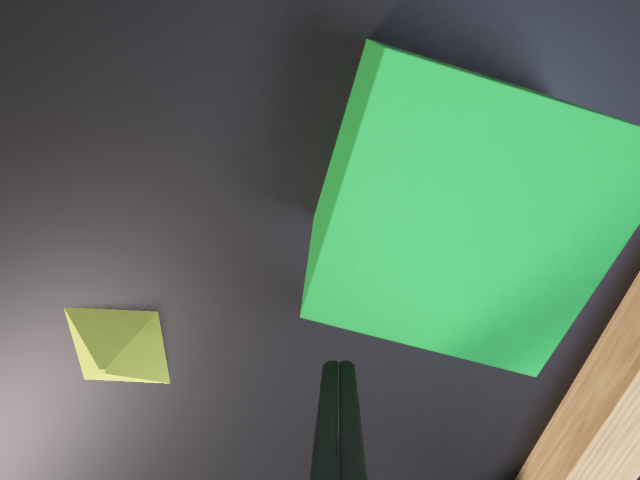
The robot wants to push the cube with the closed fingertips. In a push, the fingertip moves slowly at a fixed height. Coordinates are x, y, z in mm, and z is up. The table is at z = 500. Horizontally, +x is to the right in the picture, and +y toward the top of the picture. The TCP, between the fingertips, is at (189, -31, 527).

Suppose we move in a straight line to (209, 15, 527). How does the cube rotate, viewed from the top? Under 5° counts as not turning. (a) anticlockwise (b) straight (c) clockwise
b
